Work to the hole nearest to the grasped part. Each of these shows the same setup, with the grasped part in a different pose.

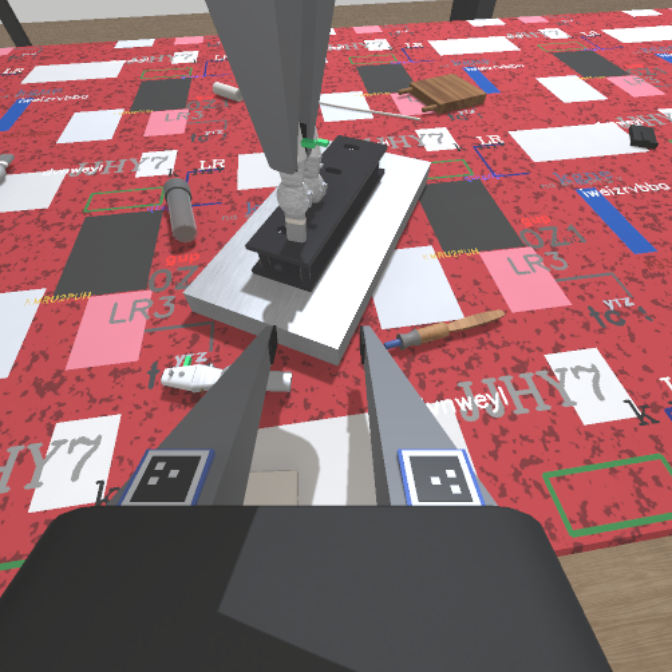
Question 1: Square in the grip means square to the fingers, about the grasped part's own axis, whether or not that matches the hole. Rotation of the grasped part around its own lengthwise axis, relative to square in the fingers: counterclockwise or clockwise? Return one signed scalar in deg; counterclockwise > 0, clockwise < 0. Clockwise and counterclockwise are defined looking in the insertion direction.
+10
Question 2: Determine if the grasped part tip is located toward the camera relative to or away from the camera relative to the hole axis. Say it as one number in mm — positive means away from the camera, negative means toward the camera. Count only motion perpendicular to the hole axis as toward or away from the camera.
-7.9
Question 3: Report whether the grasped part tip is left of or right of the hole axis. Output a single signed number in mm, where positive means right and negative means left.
+4.4
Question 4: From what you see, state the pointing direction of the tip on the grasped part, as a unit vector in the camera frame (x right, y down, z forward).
[-0.02, 0.60, 0.80]

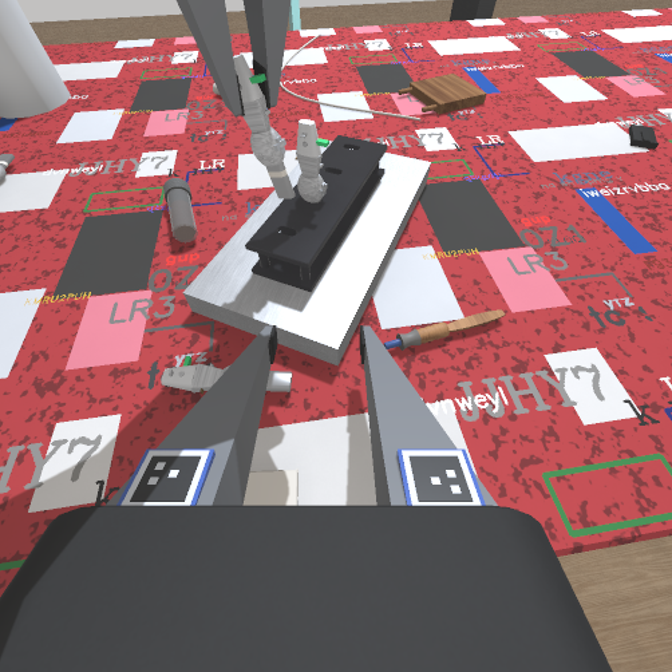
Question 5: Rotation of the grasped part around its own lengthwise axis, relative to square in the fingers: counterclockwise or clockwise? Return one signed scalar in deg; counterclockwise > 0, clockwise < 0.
+31
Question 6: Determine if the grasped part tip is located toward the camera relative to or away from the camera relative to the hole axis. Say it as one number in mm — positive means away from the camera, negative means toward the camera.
+6.4
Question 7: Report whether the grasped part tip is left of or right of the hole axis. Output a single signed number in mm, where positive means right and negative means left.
+2.2
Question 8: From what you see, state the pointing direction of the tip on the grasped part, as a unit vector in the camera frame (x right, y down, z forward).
[0.26, 0.69, 0.67]

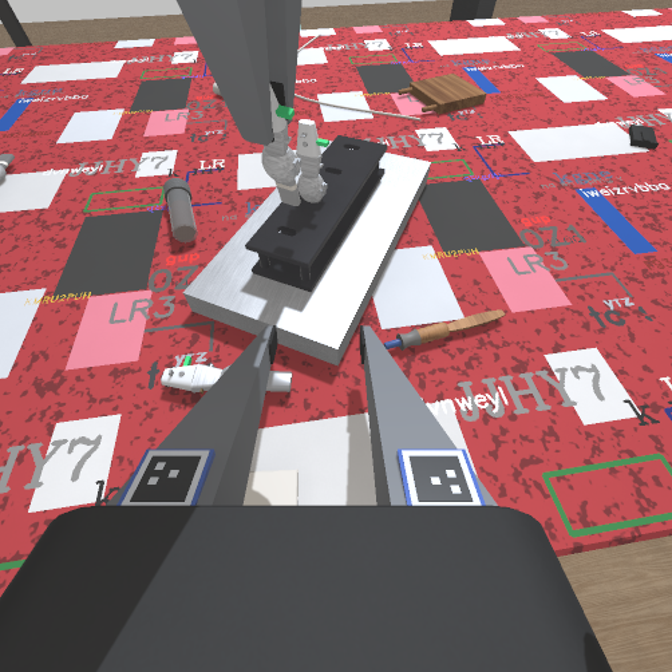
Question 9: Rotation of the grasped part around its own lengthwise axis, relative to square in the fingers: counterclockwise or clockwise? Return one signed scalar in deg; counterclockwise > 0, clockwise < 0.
+1
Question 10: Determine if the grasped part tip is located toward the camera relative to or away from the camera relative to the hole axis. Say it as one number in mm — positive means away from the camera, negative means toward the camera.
-2.5
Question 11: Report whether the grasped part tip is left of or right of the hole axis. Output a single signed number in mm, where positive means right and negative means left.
+3.8
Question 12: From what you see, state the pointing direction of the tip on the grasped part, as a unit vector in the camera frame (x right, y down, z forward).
[0.06, 0.35, 0.93]

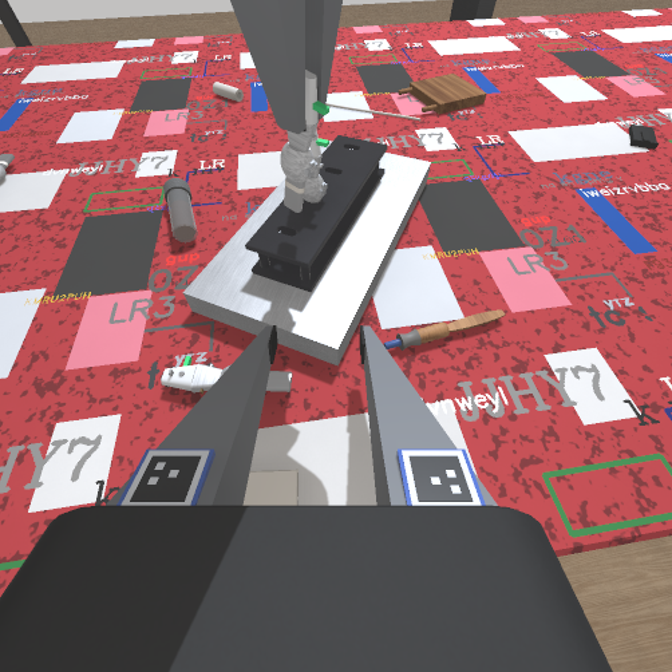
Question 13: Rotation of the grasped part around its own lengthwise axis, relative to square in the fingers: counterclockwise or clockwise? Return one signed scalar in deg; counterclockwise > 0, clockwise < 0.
0
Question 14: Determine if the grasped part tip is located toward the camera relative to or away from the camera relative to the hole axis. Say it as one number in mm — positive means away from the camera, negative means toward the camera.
-2.2
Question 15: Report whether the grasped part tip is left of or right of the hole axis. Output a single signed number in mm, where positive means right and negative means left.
+4.4
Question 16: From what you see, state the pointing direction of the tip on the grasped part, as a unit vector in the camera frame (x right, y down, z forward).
[-0.17, 0.54, 0.82]

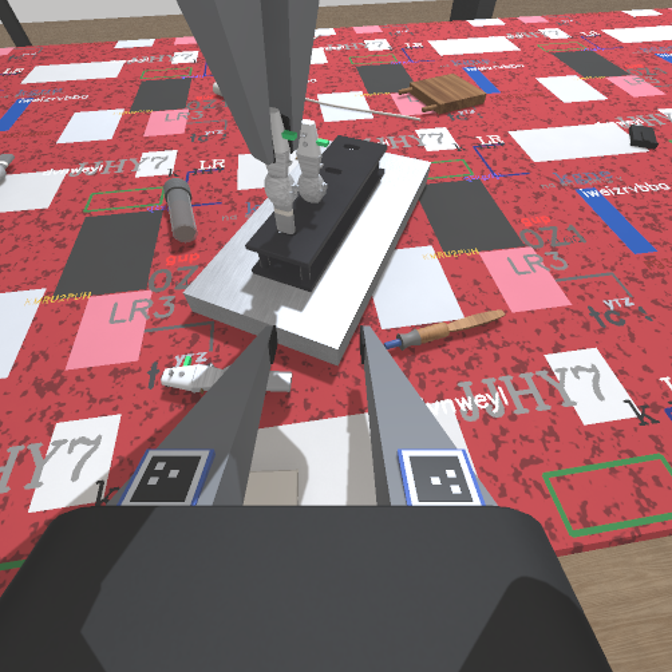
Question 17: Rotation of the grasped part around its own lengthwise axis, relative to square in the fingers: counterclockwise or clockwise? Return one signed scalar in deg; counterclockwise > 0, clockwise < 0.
+19
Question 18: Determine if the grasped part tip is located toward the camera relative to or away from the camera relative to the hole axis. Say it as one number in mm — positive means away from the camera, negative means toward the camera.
+0.1
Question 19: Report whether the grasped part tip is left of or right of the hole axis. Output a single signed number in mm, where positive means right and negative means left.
-0.3
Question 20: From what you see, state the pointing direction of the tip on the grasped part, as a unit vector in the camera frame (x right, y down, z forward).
[0.01, 0.61, 0.79]

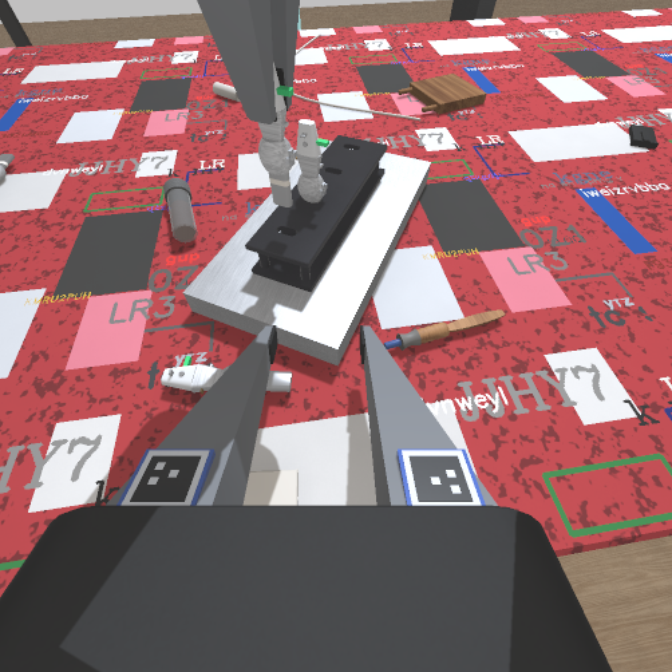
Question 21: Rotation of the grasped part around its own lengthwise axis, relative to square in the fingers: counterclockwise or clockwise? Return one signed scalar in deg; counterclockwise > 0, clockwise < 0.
0
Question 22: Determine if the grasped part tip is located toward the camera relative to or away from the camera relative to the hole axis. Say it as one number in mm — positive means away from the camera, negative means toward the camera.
0.0
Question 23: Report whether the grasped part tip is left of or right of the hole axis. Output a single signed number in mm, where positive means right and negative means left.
0.0
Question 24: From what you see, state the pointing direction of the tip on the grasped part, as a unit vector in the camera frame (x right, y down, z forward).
[0.01, 0.61, 0.79]
